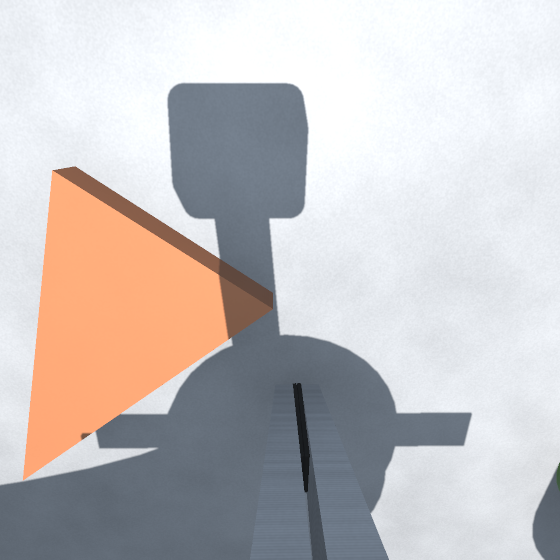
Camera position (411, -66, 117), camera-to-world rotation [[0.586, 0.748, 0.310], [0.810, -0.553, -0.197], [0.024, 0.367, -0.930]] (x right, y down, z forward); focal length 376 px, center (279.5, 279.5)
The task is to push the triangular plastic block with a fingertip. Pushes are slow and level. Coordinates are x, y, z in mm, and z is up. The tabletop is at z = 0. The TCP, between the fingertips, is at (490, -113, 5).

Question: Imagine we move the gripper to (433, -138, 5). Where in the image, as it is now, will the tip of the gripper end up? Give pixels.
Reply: (137, 324)

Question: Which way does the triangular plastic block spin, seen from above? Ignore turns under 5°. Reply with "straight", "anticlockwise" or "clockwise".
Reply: anticlockwise

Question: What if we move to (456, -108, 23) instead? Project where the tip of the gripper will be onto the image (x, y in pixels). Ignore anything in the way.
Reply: (245, 355)

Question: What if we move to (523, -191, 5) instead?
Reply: (192, 536)
